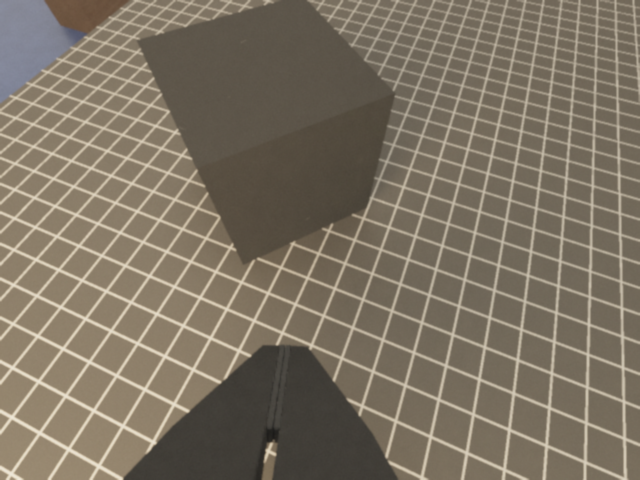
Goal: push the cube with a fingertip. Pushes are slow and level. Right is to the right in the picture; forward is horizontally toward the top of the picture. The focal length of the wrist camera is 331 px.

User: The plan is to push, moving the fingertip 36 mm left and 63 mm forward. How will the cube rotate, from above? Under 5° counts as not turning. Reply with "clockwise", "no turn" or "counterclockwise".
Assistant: clockwise
